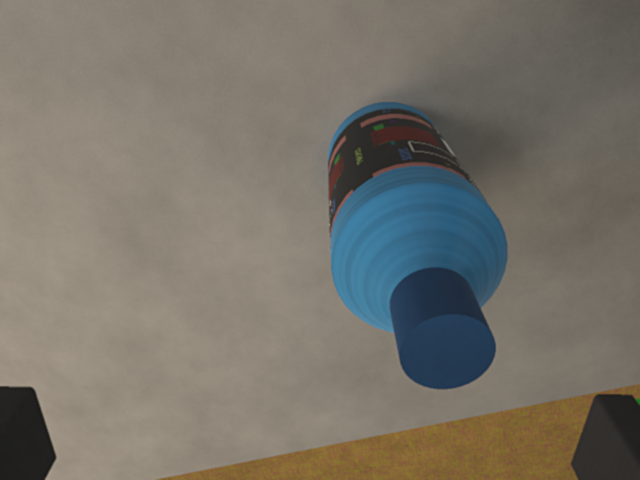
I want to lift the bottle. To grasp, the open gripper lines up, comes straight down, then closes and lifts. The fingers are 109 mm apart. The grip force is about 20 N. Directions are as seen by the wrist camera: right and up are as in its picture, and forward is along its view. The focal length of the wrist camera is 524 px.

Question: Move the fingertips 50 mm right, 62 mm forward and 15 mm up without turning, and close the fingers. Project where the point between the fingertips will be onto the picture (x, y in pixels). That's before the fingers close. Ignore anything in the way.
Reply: (472, 313)

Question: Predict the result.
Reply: It's held firmly, and lifts cleanly.

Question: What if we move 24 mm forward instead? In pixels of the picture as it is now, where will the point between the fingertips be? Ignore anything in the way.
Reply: (315, 392)

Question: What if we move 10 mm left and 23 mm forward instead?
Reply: (276, 394)

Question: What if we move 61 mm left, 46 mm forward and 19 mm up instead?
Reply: (106, 307)
